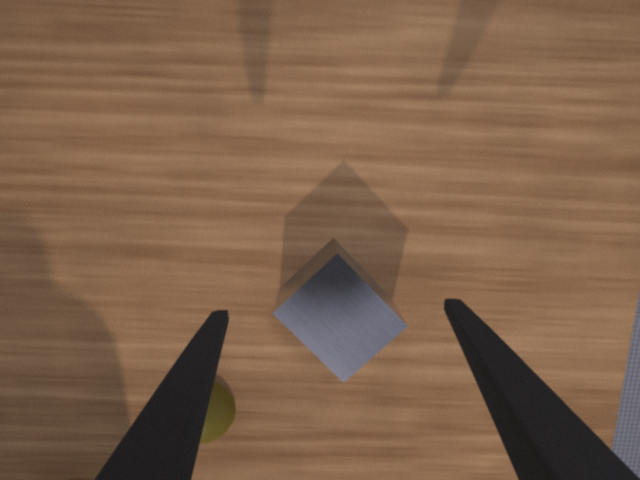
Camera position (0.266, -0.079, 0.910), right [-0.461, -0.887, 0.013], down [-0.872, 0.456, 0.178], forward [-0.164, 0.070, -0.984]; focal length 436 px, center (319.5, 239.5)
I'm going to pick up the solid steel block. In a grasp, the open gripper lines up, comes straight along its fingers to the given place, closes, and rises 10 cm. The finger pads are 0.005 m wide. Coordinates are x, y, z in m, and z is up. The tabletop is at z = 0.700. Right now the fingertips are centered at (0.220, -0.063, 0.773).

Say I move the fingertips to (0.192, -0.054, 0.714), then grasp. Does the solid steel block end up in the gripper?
No

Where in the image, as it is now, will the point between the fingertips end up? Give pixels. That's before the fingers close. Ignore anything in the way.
(339, 326)

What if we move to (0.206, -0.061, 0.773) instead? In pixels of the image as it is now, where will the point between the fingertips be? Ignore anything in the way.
(348, 347)

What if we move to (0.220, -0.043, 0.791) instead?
(277, 360)
